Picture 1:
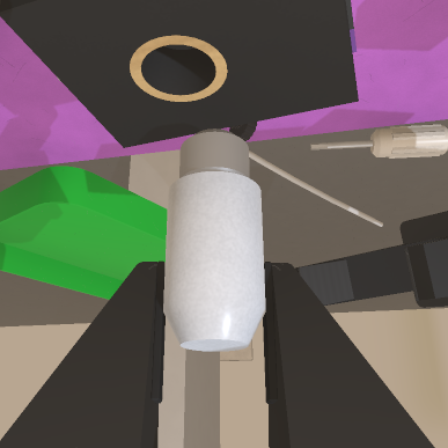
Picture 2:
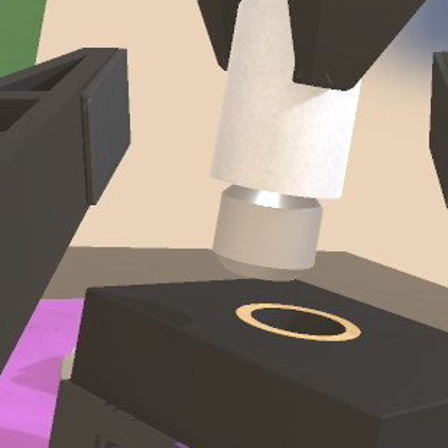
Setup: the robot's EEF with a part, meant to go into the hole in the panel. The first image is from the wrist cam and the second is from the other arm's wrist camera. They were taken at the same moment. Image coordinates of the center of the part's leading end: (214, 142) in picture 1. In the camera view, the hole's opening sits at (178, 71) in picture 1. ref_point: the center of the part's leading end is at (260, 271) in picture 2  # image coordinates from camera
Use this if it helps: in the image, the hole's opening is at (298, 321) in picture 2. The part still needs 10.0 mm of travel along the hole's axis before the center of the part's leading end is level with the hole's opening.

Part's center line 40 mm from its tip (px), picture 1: (214, 305)
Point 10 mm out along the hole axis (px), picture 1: (177, 108)
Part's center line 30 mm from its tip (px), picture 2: (292, 86)
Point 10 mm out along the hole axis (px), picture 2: (308, 264)
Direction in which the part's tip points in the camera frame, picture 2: [-0.17, 0.99, -0.02]
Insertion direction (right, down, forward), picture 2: [-0.17, 0.99, -0.02]
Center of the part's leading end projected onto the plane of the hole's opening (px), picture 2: (249, 334)
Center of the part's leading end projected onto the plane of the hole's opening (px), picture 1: (214, 108)

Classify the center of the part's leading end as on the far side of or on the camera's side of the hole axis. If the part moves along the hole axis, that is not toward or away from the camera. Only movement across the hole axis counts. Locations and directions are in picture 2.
Camera's side

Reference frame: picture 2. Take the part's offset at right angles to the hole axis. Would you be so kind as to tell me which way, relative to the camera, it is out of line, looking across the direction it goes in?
Toward the camera

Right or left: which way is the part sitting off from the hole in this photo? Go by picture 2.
left

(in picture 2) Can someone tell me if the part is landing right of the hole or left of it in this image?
It's landing left of it.

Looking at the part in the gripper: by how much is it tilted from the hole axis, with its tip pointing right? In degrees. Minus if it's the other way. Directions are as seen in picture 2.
0
